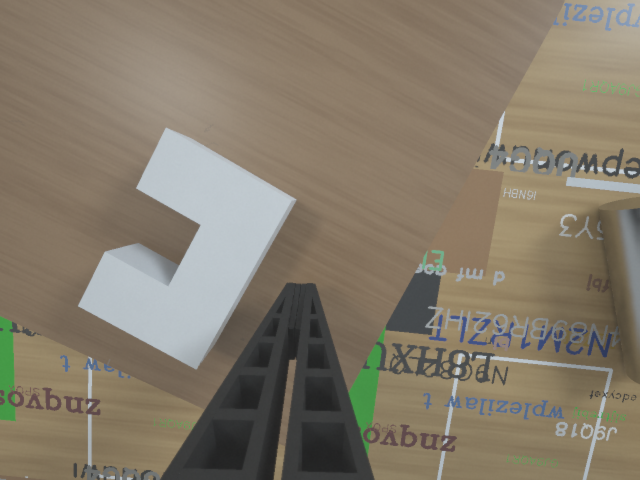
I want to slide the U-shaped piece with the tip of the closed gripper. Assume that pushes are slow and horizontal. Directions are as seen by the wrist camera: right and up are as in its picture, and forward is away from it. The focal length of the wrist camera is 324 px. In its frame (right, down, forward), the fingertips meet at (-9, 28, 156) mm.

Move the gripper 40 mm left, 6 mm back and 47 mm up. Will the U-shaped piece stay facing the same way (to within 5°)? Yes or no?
No
